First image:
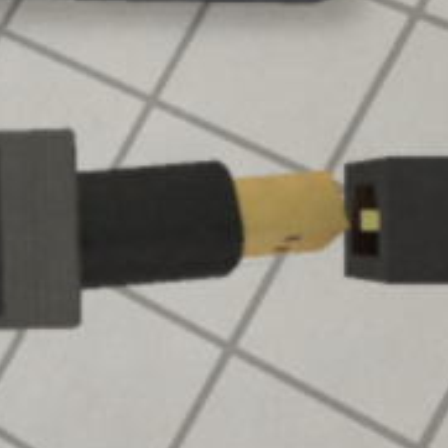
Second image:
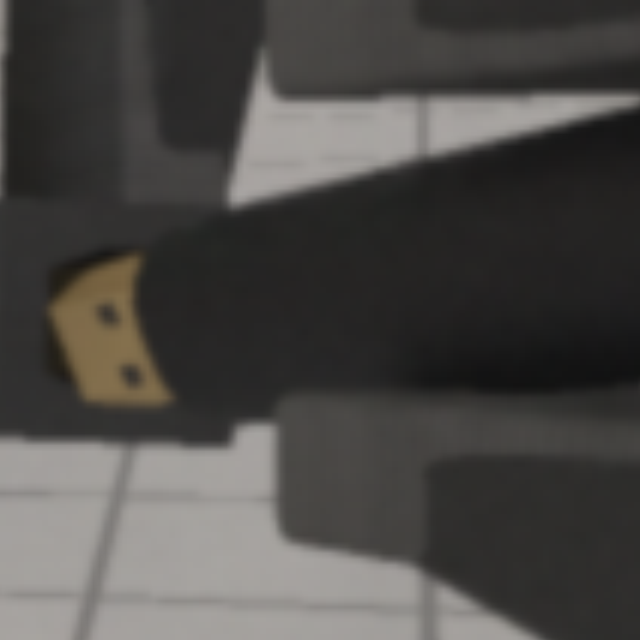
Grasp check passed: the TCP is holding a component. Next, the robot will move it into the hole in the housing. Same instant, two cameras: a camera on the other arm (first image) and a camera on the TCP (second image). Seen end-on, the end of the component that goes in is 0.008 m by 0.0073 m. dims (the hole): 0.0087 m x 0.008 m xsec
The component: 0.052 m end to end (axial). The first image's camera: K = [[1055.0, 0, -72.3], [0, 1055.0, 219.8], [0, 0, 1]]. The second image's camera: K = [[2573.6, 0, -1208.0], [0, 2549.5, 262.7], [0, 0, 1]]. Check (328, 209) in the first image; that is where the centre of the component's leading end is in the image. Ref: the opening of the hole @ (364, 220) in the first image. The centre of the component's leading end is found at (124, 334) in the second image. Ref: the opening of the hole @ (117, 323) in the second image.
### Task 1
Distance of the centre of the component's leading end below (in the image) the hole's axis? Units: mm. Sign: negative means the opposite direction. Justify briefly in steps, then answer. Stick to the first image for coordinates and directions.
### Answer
Tip at (328, 209), hole at (364, 220)
Gap along the axis ≈ 3.7 mm
Pushed straight in, it lands at (362, 209)
Its miss has a component of 11.1 px toward the top of the picture
Scale that way ≈ 8.89 px/mm
Offset = 11.1 / 8.89 = 1.2 mm
Answer: -1.2
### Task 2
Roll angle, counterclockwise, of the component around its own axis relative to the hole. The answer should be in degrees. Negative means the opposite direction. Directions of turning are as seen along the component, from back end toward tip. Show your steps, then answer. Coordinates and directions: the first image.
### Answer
Across its tip, its midline runs from (321, 179) to (336, 239)
Matched to the hole, that would run from (326, 176) to (331, 241)
So it's rolled about 21° counterclockwise
Answer: 21
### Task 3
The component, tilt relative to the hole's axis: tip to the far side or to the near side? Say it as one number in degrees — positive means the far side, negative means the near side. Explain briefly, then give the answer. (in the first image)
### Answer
If it were straight, the component would be seen about 73° from end-on
It's seen about 66° from end-on
Its back end leans 73 - 66 = 7° to the near side, so its tip points to the far side
Answer: 7
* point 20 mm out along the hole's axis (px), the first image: (183, 220)
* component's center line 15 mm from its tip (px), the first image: (198, 220)
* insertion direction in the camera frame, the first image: [1.00, 0.00, -0.07]
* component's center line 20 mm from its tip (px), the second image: (348, 294)
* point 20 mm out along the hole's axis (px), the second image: (300, 330)
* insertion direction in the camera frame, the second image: [0.06, 0.01, 1.00]
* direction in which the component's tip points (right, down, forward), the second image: [-0.03, 0.13, 0.99]
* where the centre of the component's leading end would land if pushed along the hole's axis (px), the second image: (94, 333)
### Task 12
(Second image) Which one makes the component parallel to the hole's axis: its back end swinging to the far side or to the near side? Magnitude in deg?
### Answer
5 deg to the near side
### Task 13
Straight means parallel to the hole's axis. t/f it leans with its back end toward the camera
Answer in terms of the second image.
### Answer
false
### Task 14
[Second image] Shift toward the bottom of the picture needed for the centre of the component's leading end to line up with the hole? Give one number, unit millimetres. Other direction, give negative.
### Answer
-0.7
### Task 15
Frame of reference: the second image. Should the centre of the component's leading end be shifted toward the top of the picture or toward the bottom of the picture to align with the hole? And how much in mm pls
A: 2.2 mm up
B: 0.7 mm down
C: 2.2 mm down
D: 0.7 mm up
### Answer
D
